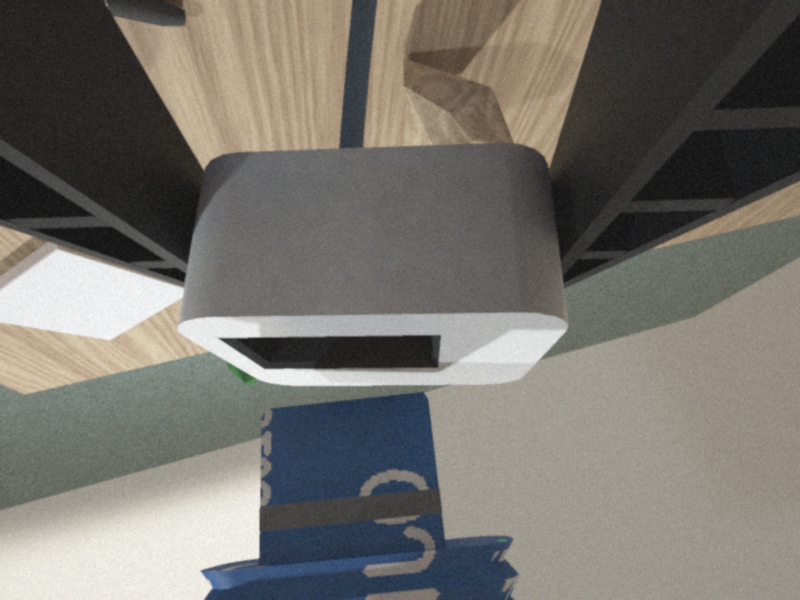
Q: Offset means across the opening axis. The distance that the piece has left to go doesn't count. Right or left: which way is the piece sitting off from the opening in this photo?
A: right
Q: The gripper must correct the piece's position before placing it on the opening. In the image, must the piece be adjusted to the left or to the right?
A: To the left
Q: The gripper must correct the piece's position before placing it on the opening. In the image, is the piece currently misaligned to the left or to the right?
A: To the right
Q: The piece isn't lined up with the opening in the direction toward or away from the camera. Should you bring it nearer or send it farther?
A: Nearer
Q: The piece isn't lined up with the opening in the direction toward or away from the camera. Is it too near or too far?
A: Too far
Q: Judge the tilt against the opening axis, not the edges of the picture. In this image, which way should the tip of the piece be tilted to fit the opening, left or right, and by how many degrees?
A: Right, 5.1 degrees
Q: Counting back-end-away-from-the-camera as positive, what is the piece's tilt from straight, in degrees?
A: -4.0 degrees
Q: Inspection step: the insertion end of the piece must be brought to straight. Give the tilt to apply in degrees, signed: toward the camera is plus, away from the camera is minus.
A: 4.0°
